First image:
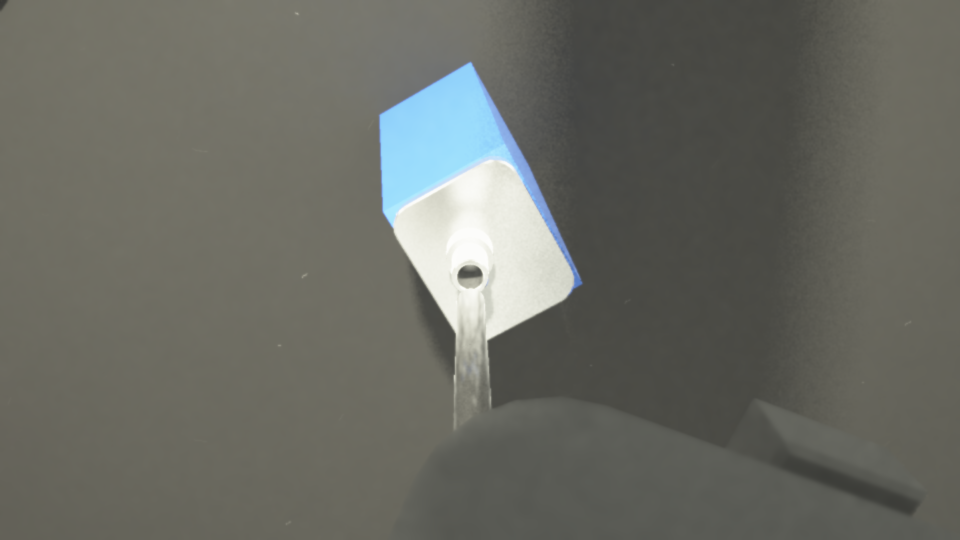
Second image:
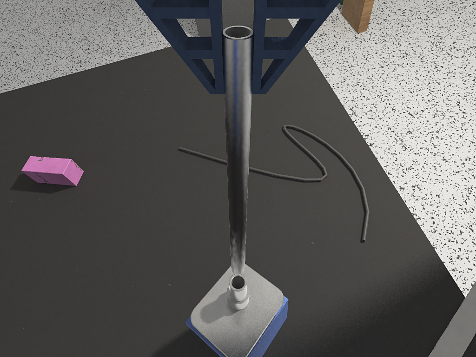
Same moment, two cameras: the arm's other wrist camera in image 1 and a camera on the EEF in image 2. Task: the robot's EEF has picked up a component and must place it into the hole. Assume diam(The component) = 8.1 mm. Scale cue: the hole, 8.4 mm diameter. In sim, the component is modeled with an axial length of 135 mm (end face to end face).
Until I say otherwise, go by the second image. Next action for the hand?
It's lined up and straight, so push it straight in.
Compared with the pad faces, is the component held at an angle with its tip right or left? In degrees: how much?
0°
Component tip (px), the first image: (470, 301)
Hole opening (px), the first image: (470, 277)
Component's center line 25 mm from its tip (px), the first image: (471, 336)
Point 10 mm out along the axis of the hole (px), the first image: (470, 288)
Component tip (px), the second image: (237, 267)
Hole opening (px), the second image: (238, 282)
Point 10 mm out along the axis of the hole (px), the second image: (238, 275)
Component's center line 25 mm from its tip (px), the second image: (237, 247)
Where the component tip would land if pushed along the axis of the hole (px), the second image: (238, 282)
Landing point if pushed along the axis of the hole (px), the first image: (470, 277)
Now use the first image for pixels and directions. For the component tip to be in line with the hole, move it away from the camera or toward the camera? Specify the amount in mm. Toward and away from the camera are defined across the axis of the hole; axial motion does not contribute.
0 mm
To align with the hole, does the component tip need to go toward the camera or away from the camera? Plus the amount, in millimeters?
0 mm
